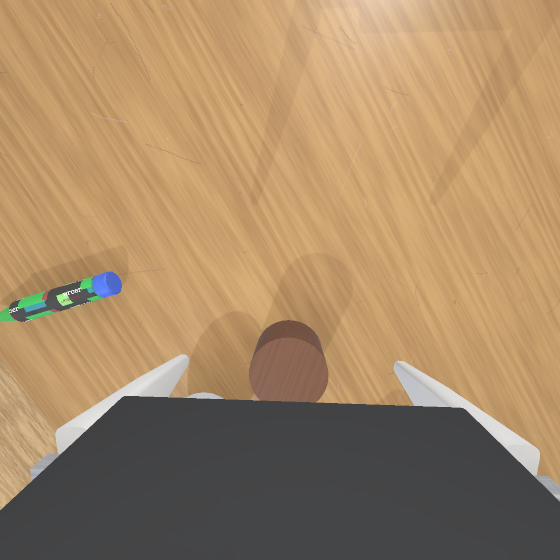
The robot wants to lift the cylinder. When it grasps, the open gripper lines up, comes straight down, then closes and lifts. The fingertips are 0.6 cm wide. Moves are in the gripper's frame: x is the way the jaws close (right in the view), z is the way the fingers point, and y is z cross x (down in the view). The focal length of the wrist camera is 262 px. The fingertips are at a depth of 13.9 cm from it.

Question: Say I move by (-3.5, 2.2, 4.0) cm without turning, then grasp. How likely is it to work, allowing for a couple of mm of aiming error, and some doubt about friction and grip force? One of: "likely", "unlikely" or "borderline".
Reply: unlikely
